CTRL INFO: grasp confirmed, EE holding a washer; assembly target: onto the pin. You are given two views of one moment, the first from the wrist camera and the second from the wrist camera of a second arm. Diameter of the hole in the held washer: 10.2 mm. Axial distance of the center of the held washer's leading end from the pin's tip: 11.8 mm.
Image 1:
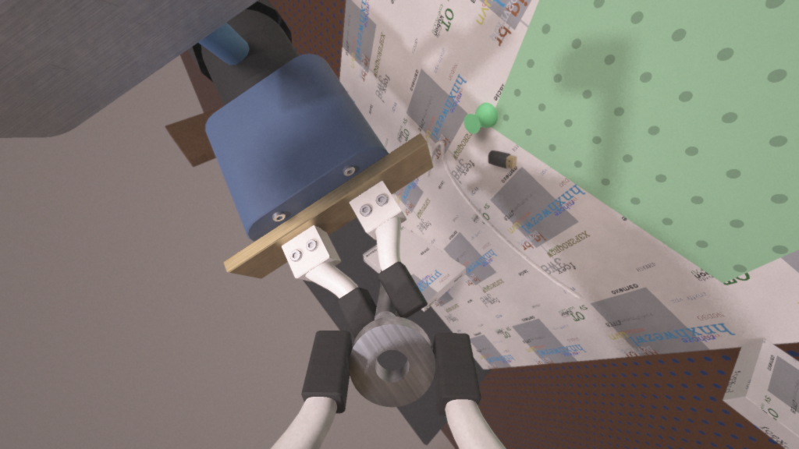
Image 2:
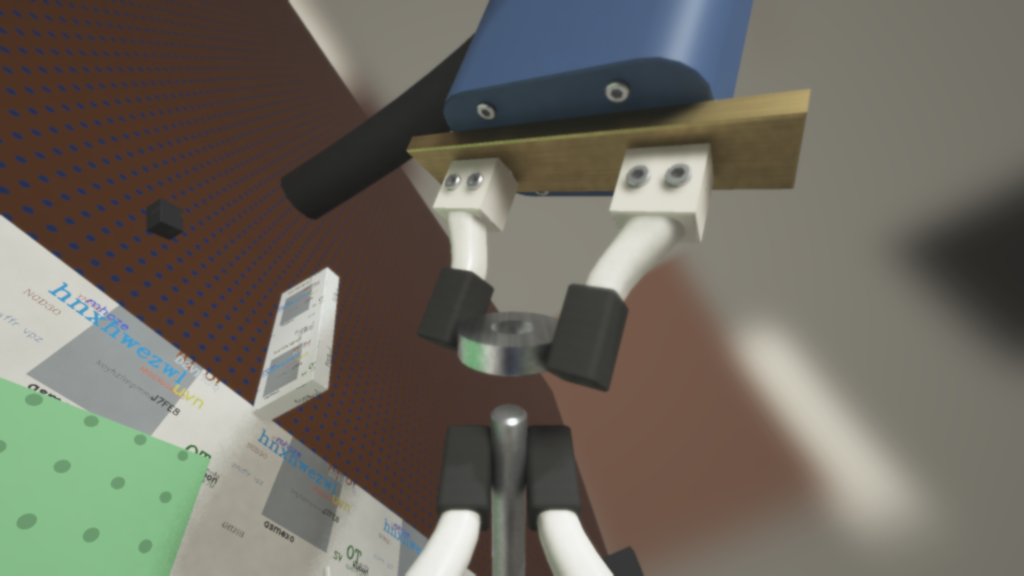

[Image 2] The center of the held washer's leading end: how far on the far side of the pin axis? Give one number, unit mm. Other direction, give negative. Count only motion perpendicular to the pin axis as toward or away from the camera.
6.0
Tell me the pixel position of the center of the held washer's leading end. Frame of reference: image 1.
x=392, y=355
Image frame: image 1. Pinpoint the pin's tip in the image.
x=385, y=323
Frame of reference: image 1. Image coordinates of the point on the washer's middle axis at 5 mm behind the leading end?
x=392, y=363
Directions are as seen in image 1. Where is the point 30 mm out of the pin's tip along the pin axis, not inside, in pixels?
x=381, y=369
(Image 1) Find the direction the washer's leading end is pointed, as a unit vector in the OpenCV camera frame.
[0.00, -0.09, 1.00]
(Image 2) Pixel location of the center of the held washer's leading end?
x=512, y=353
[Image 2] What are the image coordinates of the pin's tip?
x=508, y=411
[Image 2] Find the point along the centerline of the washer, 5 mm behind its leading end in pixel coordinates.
x=513, y=333
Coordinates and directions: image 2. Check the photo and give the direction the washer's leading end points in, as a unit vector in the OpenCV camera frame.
[0.00, 0.97, 0.23]
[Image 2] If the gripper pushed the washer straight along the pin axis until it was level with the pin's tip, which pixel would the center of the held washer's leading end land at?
x=512, y=398
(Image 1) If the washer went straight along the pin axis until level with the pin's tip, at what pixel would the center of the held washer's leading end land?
x=392, y=338
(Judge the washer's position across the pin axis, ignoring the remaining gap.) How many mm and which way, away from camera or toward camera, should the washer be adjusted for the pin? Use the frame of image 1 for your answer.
5.5 mm toward the camera.
